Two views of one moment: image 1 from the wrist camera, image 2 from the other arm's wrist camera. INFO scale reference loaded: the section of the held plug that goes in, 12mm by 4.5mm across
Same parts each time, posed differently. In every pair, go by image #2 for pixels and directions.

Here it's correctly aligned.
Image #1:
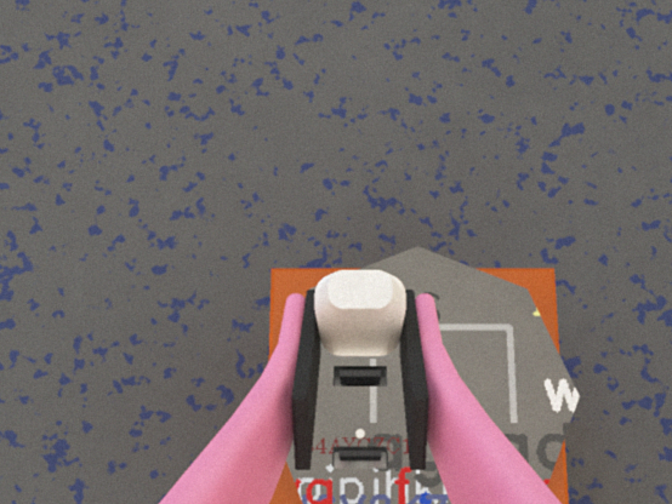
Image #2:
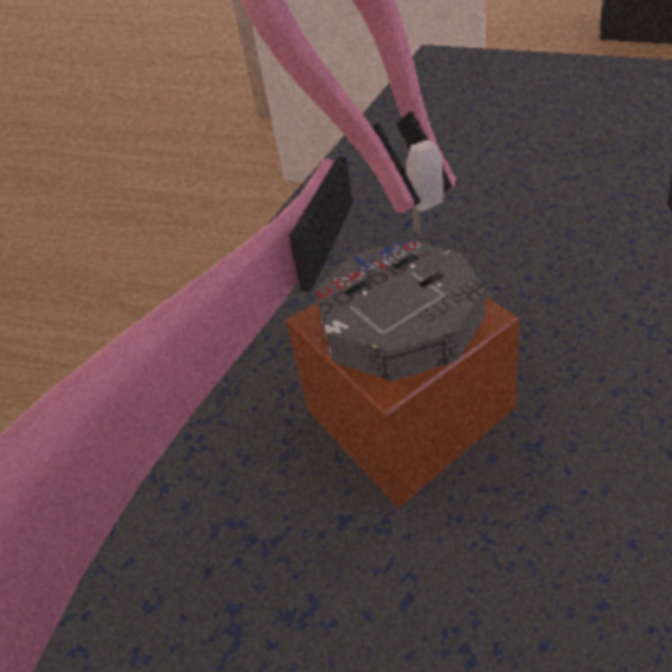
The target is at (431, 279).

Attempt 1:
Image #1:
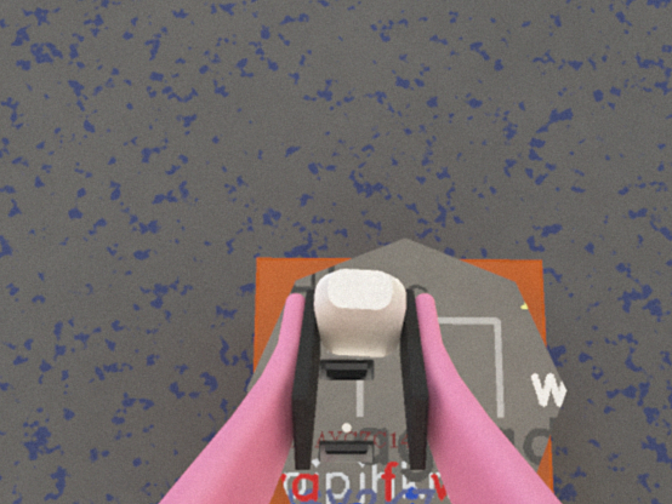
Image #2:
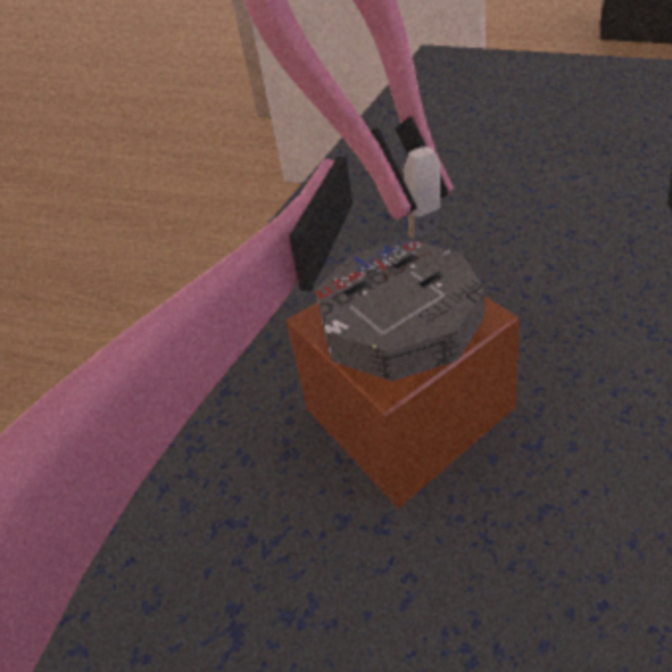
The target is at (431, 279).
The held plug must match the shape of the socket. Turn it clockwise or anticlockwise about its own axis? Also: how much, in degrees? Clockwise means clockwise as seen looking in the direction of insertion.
anticlockwise, 3 degrees
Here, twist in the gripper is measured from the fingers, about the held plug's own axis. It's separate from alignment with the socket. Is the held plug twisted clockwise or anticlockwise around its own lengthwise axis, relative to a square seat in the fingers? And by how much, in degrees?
clockwise, 3 degrees

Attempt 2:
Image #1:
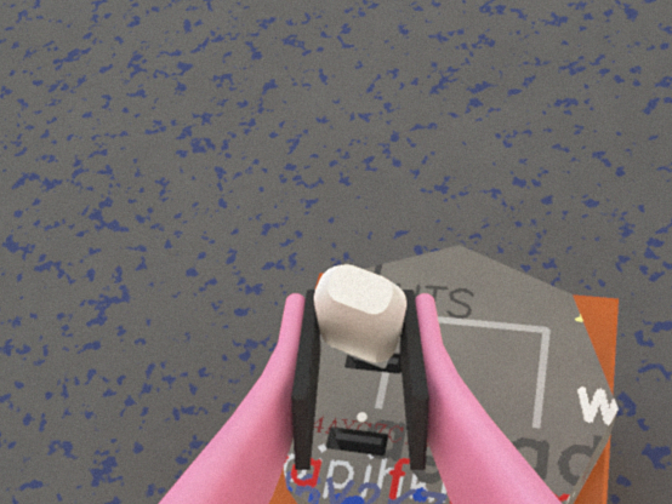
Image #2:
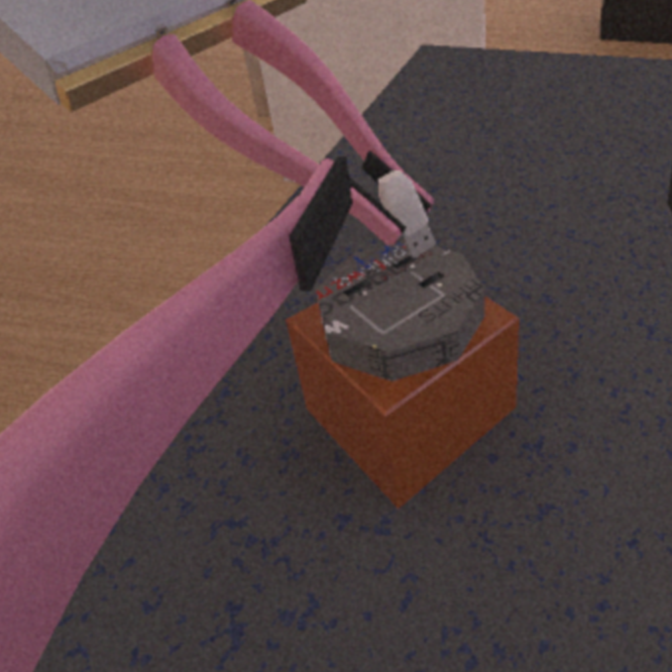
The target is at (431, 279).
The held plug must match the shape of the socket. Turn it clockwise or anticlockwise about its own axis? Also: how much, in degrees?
anticlockwise, 11 degrees
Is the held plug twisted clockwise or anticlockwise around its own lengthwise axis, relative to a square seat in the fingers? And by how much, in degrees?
clockwise, 21 degrees

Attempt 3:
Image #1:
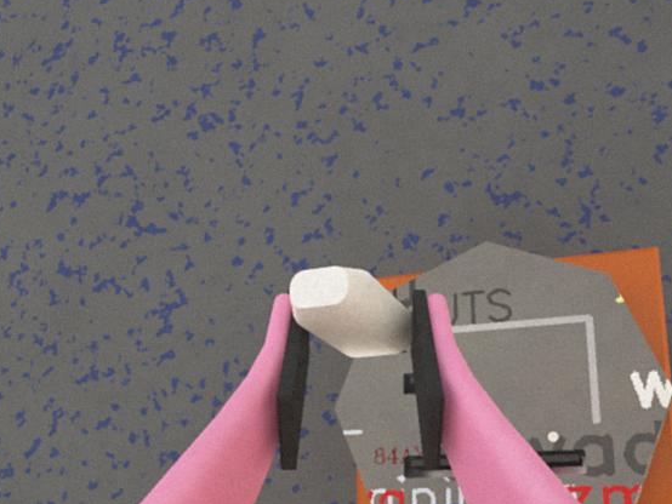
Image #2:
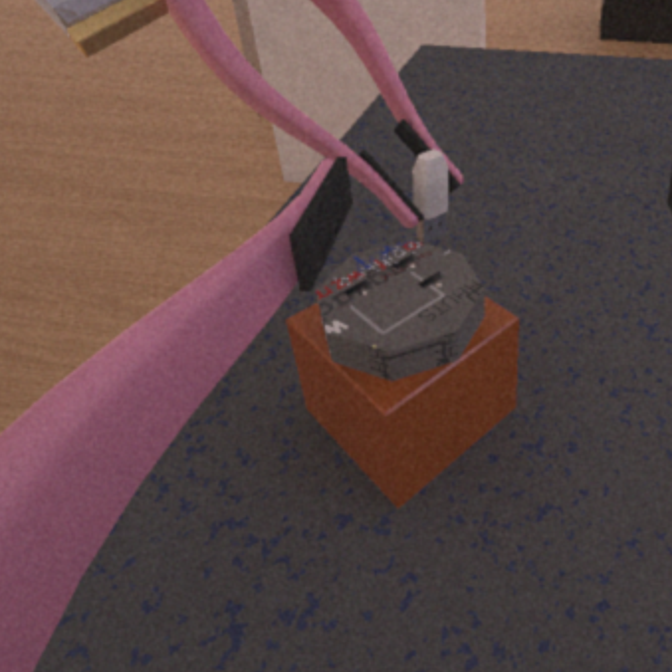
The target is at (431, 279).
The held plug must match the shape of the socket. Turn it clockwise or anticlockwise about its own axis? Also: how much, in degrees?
0 degrees
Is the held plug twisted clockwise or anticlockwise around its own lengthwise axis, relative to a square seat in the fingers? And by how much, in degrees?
clockwise, 1 degree

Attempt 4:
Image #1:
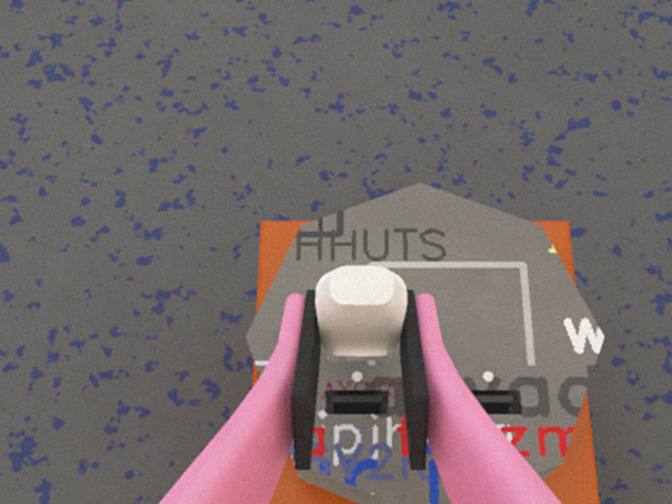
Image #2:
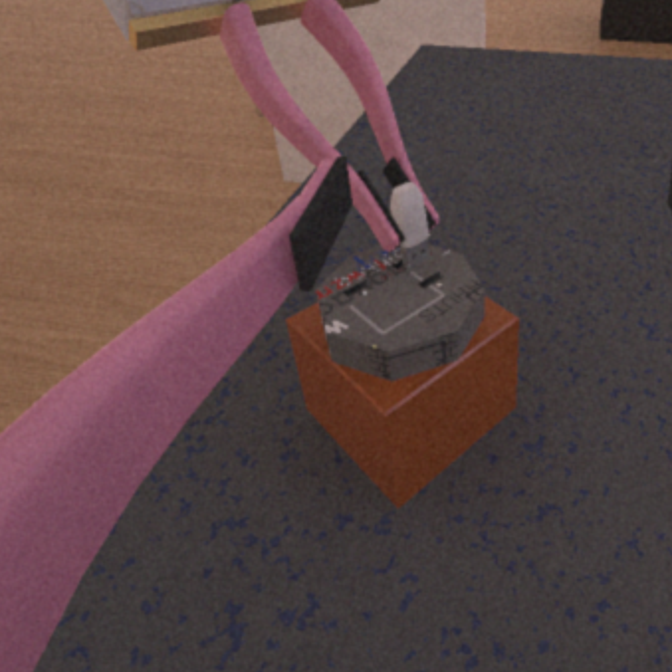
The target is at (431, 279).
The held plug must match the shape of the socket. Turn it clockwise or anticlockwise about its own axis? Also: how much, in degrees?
0 degrees
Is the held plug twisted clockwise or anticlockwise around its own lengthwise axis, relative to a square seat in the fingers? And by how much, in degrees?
0 degrees

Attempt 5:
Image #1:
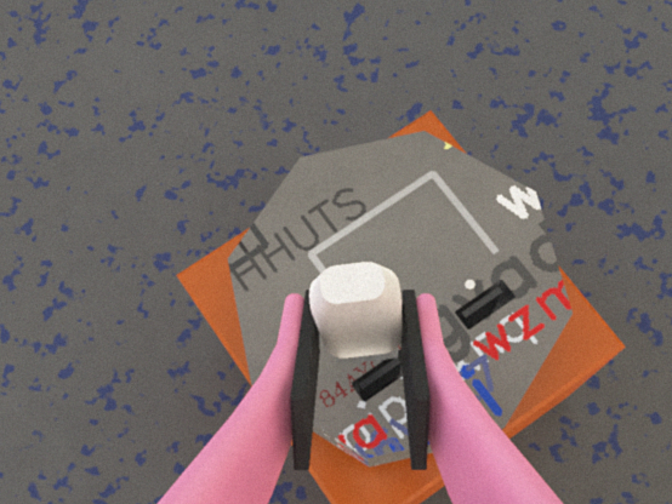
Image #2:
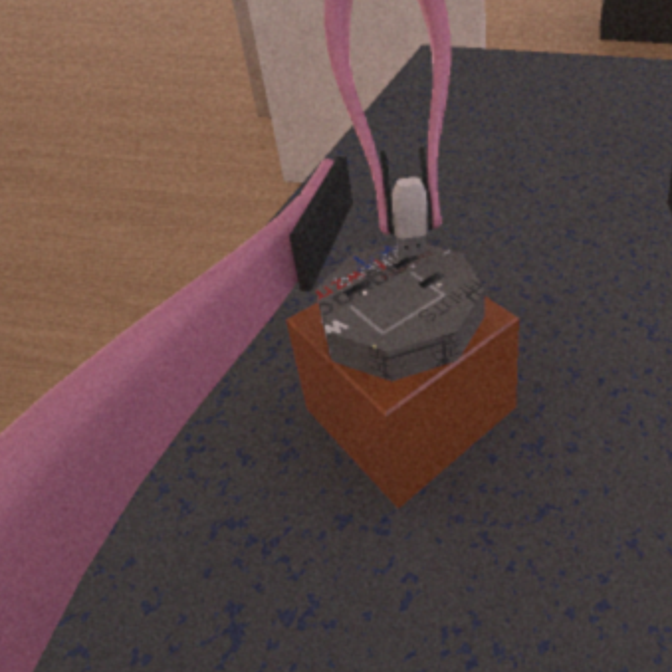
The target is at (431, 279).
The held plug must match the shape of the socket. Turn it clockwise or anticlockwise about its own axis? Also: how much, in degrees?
anticlockwise, 29 degrees
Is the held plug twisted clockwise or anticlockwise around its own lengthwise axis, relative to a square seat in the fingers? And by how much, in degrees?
anticlockwise, 6 degrees
